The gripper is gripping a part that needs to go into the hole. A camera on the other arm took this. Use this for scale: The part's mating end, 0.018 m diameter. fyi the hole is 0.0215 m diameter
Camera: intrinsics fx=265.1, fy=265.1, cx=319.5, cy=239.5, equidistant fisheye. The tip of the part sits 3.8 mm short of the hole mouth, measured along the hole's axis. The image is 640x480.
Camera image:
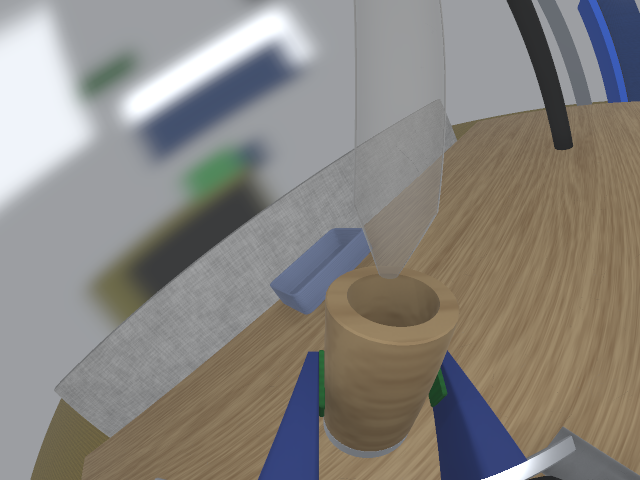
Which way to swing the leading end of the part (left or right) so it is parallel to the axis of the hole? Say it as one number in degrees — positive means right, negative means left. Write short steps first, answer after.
Leading end at (388, 274)
50 mm back along its center line: (399, 44)
If it were straight, that would be at (399, 44)
The difference has a component of 0.0 px left
At about 5.01 px/mm, that's 0.0 / 5.01 = 0.0 mm
Its tail end leans asin(0.0 / 50) = 0° that way
=> 0

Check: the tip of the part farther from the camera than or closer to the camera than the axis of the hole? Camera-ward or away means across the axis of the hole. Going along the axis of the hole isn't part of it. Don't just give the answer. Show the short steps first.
Leading end at (388, 274), hole at (394, 296)
Gap along the axis ≈ 3.8 mm
Pushed straight in, it lands at (386, 287)
Its miss has a component of 7.3 px farther from the camera
Scale that way ≈ 2.29 px/mm
Offset = 7.3 / 2.29 = 3.2 mm
=> Farther

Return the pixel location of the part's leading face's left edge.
(378, 272)

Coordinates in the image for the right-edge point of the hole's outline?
(439, 302)

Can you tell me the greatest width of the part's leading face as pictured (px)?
19 px

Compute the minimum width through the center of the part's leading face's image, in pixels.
9 px

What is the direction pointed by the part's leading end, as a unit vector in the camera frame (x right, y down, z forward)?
[0.00, 0.93, 0.37]

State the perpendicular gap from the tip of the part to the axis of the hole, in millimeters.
3.8 mm
